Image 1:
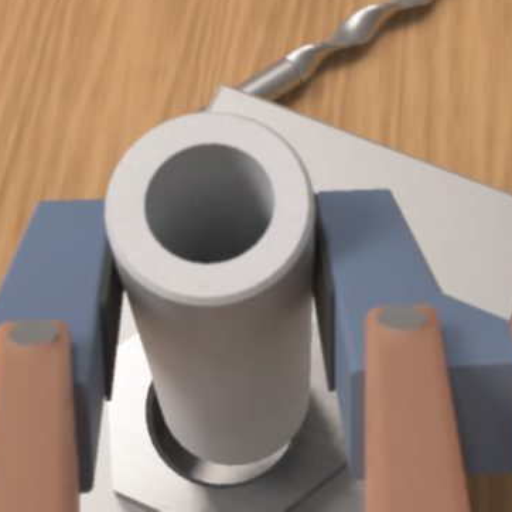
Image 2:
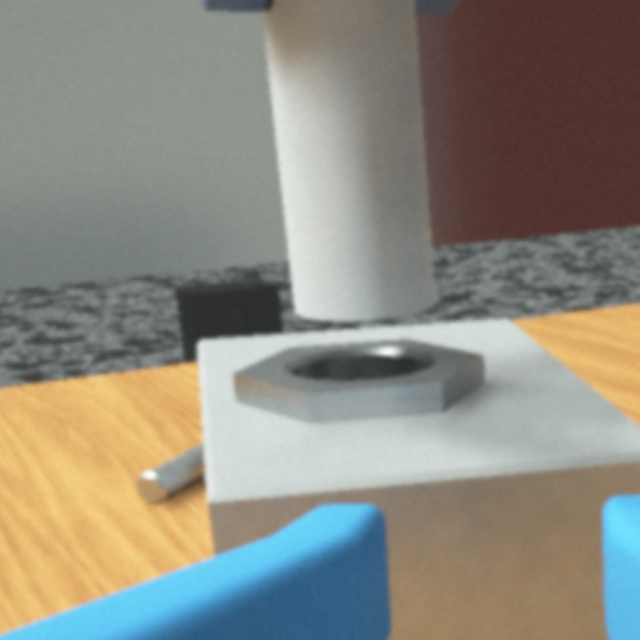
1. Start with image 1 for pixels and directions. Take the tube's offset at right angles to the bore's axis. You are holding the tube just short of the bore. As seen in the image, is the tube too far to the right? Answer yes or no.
Yes
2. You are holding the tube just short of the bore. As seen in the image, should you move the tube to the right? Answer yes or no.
No
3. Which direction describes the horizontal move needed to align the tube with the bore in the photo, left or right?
Left
